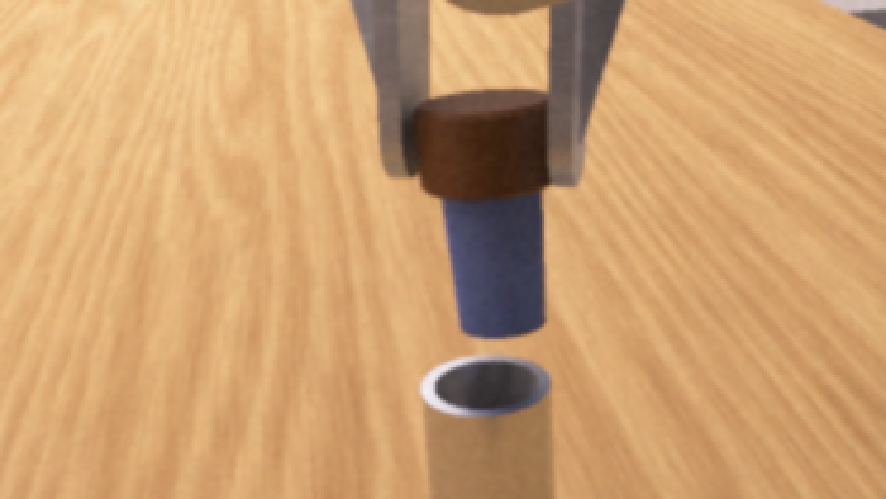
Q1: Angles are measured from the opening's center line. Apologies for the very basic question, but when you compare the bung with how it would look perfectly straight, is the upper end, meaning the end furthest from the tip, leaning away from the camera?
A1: Yes
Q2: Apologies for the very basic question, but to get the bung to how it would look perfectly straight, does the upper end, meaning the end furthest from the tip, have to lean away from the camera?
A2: No
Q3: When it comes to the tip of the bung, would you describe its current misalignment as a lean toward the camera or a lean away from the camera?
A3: Toward
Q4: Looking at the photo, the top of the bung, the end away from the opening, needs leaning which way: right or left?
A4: right
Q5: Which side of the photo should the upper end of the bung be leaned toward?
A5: The right.
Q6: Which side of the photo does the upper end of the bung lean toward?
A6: The left.
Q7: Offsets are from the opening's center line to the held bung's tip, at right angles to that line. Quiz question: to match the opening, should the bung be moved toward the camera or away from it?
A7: Toward it
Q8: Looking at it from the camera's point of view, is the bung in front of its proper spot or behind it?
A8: behind
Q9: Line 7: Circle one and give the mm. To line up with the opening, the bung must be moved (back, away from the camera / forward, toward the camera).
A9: Forward, toward the camera, 12.3 mm
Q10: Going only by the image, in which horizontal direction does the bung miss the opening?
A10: Rightward
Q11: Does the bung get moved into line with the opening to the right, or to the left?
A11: left
